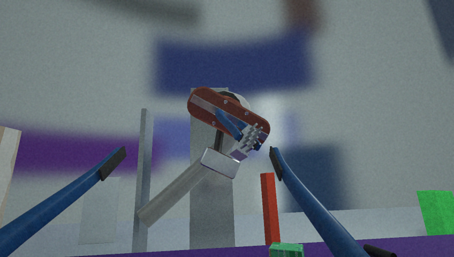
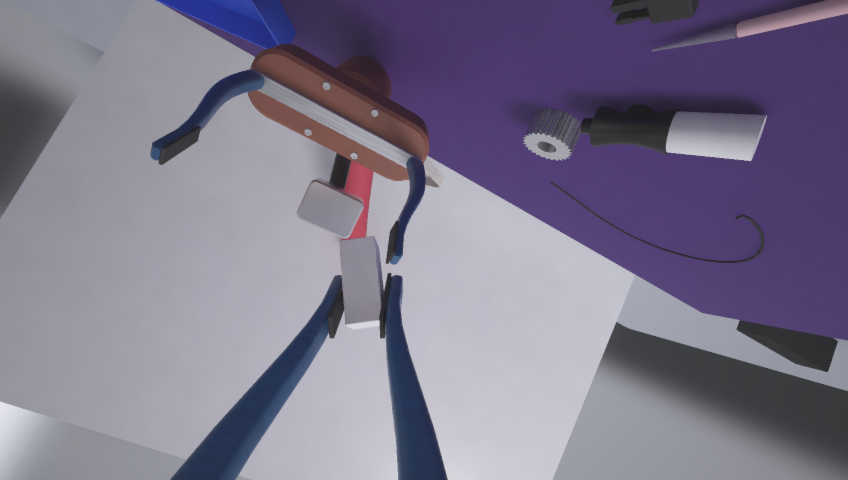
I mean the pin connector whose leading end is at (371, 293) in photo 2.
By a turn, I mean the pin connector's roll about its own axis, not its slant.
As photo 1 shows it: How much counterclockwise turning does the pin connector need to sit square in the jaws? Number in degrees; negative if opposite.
8
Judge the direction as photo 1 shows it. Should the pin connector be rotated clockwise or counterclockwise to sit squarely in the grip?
counterclockwise
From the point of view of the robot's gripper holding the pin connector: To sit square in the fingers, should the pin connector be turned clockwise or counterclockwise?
clockwise
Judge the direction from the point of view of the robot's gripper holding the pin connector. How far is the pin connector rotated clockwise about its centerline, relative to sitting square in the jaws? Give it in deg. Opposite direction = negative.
-8
